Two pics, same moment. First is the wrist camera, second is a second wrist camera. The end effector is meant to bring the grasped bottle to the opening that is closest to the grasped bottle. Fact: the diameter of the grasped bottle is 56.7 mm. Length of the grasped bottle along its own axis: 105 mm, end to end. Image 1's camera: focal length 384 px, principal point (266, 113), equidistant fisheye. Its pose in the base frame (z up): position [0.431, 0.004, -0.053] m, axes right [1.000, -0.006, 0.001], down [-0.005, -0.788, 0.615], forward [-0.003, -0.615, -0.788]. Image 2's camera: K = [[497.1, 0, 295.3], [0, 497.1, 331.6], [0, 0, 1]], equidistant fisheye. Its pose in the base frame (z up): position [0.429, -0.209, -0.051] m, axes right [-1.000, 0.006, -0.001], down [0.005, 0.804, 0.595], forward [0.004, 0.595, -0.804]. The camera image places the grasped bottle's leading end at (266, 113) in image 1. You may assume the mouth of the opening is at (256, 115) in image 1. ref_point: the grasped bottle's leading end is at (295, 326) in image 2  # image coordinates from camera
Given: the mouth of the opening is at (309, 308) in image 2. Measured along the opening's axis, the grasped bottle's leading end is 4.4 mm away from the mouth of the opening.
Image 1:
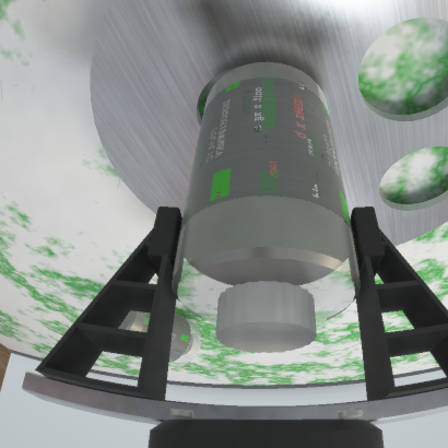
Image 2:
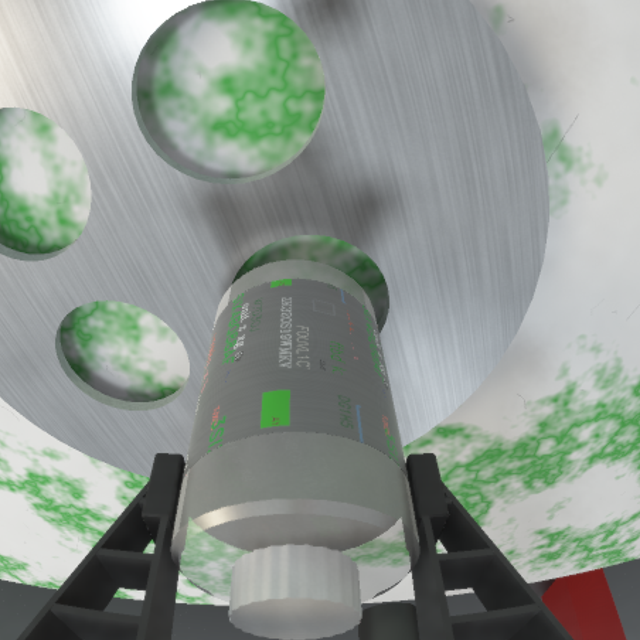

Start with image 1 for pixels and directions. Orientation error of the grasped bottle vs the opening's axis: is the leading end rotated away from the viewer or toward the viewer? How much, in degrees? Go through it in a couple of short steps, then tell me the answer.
If it were straight, the grasped bottle would be seen about 38° from end-on
It's seen about 37° from end-on
Its rear end leans 38 - 37 = 1° toward the viewer, so its leading end points away from the viewer
So: 1° away
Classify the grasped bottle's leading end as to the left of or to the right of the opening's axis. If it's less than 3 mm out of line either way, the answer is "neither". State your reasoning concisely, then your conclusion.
Leading end at (266, 113), opening at (256, 115)
Gap along the axis ≈ 4.4 mm
Pushed straight in, it lands at (266, 107)
Its miss has a component of 10.0 px to the right
Scale that way ≈ 2.1 px/mm
Offset = 10.0 / 2.1 = 4.8 mm
So: right
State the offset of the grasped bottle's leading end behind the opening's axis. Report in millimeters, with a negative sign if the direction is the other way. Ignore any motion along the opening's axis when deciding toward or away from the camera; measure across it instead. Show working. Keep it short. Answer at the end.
Image 1: leading end at (266, 113), opening at (256, 115)
Image 2: leading end at (295, 326), opening at (309, 308)
Let g be the gap along the axis, d the offset away from image 1's camera, and s the offset to the right in image 1
s ≈ 4.8 mm
In image 1 it looks -1.4 mm out along the axis: 0.62 g + 0.78 d - 0.02 s = -1.4
In image 2 it looks 6.5 mm out along the axis: 0.56 g - 0.83 d - 0.06 s = 6.5
Solving: g = 4.4 mm, d = -5.2 mm
So: -5.2
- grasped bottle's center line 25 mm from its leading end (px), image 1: (266, 149)
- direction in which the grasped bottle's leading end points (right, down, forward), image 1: [0.00, -0.61, 0.80]
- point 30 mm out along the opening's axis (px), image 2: (311, 362)
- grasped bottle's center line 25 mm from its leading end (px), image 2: (295, 374)
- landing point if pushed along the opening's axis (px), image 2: (295, 319)
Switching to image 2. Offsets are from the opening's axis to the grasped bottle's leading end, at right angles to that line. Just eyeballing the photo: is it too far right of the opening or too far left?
It's too far left.
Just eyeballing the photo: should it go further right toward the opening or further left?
It should go further right.
